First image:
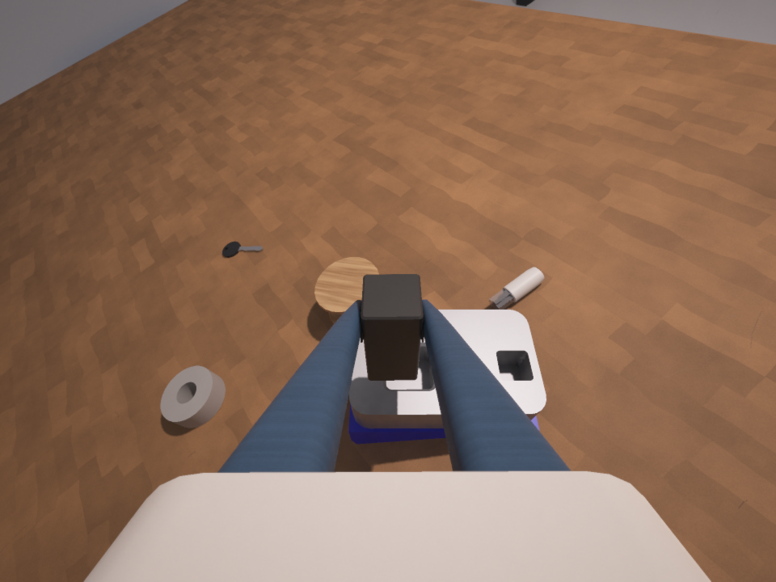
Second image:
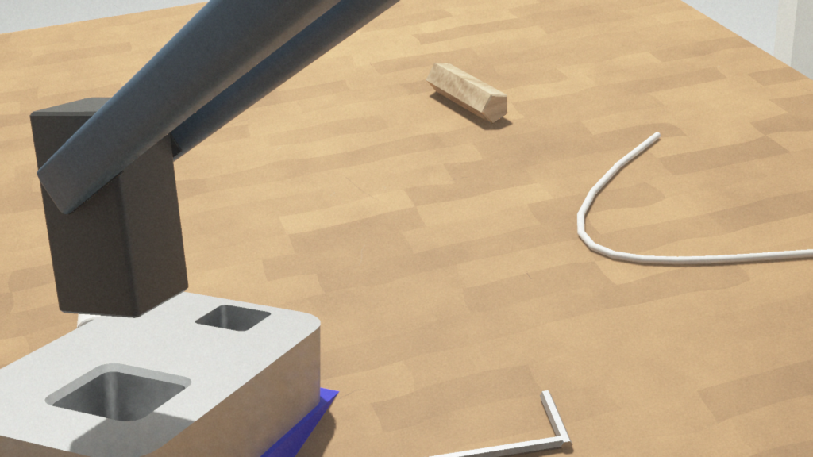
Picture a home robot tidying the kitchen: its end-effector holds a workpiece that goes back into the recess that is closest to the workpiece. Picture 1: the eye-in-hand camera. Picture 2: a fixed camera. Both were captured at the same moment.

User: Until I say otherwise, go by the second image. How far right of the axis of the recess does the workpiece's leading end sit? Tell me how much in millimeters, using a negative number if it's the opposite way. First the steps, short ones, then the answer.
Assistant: Tip at [125, 300], recess at [119, 390]
Gap along the axis ≈ 34.2 mm
Pushed straight in, it lands at [130, 412]
Its miss has a component of 9.9 px right
Scale that way ≈ 3.5 px/mm
Offset = 9.9 / 3.5 = 2.8 mm
So: 2.8
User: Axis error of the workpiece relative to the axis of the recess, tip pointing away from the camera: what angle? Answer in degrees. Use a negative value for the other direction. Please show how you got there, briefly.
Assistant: Tip at [125, 300]
50 mm back along its center line: [101, 124]
If it were straight, that would be at [117, 125]
The difference has a component of 2.0 px farther from the camera
At about 0.73 px/mm, that's 2.0 / 0.73 = 2.7 mm
Its rear end leans asin(2.7 / 50) = 3° that way, so its tip points closer to the camera
So: -3
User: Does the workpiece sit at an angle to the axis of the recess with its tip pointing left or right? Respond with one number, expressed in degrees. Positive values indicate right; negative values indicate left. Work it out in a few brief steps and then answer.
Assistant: Tip at [125, 300]
50 mm back along its center line: [101, 124]
If it were straight, that would be at [117, 125]
The difference has a component of 16.1 px left
At about 3.85 px/mm, that's 16.1 / 3.85 = 4.2 mm
Its rear end leans asin(4.2 / 50) = 5° that way, so its tip points right
So: 5
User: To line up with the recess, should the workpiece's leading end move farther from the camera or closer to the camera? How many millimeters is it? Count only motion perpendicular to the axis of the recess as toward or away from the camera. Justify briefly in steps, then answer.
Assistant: The second image: tip at [125, 300], recess at [119, 390]
The first image: tip at [392, 359], recess at [409, 365]
Let g be the gap along the axis, d the offset away from the second image's camera, and s the offset to the right in the second image
s ≈ 2.8 mm
In the second image it looks 24.7 mm out along the axis: 0.91 g + 0.41 d = 24.7
In the first image it looks -9.6 mm across the axis (right is positive): 0.73 d + 0.68 s = -9.6
Solving: g = 34.2 mm, d = -15.8 mm
So: 15.8 mm farther
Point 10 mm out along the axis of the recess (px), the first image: [409, 359]
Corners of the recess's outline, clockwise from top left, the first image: [386, 345], [431, 344], [434, 388], [386, 388]
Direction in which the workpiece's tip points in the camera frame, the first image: [0.01, 0.66, 0.75]
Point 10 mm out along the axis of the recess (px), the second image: [118, 359]
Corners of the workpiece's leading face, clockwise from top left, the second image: [61, 312], [115, 285], [187, 289], [137, 318]
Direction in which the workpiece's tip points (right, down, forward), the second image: [0.07, 0.97, 0.25]
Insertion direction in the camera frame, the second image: [-0.03, 0.96, 0.28]
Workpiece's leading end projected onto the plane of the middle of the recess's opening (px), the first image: [392, 383]
